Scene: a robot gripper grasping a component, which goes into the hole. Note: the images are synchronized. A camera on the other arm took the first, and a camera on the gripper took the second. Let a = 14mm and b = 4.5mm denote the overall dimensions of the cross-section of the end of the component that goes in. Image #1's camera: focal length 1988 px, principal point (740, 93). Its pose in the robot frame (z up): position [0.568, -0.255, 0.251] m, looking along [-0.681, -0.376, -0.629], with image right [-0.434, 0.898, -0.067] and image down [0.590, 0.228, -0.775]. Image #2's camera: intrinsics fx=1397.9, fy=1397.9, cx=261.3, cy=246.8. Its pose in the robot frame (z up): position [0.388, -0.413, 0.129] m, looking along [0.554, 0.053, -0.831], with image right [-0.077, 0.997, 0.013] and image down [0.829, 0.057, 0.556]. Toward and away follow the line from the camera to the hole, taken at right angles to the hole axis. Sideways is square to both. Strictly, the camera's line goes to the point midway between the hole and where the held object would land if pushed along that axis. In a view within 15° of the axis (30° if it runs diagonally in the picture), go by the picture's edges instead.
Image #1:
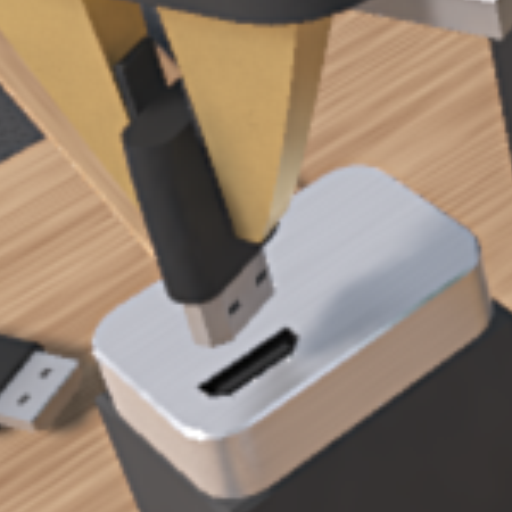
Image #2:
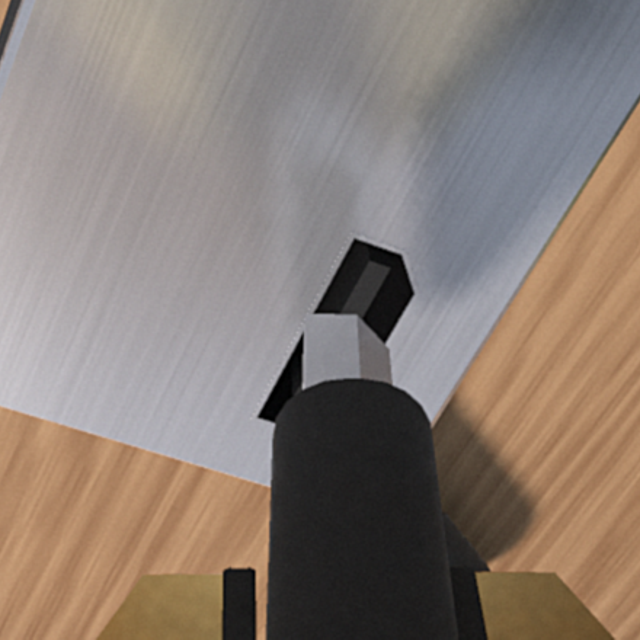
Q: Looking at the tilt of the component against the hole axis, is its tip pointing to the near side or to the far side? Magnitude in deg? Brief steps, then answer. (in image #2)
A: Tip at (343, 421)
10 mm back along its center line: (347, 545)
If it were straight, that would be at (355, 557)
The difference has a component of 11.2 px to the near side
At about 14.65 px/mm, that's 11.2 / 14.65 = 0.8 mm
Its rear end leans asin(0.8 / 10) = 5° that way, so its tip points to the far side
So: Far side, 5°
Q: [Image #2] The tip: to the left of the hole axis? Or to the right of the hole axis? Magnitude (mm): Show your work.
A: Tip at (343, 421), hole at (340, 343)
Gap along the axis ≈ 8.3 mm
Pushed straight in, it lands at (334, 329)
Its miss has a component of 4.7 px left
Scale that way ≈ 16.81 px/mm
Offset = 4.7 / 16.81 = 0.3 mm
So: Left, 0.3 mm
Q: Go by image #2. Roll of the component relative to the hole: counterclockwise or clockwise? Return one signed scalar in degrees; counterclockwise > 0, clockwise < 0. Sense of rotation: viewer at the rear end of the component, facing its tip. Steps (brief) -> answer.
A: Across its tip, its midline runs from (301, 420) to (384, 421)
Matched to the hole, that would run from (305, 407) to (380, 434)
So it's rolled about 22° counterclockwise
So: 22
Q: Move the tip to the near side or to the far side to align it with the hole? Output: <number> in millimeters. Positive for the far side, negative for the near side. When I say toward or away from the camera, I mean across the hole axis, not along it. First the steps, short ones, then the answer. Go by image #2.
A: Image #2: tip at (343, 421), hole at (340, 343)
Image #1: tip at (240, 314), hole at (252, 364)
Let g be the gap along the axis, d the offset away from image #2's camera, and s the offset to the right in image #2
s ≈ -0.3 mm
In image #2 it looks 4.2 mm out along the axis: 0.61 g + 0.79 d = 4.2
In image #1 it looks 6.7 mm out along the axis: 0.72 g - 0.54 d - 0.43 s = 6.7
Solving: g = 8.3 mm, d = -1.1 mm
So: 1.1
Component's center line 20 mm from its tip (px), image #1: (205, 191)
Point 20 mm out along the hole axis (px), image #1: (217, 255)
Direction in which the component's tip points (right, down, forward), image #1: [0.08, 0.82, 0.56]
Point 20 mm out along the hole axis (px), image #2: (365, 599)
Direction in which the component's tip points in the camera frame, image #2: [0.03, -0.49, 0.87]
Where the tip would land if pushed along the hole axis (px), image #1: (254, 358)
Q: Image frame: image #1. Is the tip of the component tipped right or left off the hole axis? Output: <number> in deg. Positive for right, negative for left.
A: -1
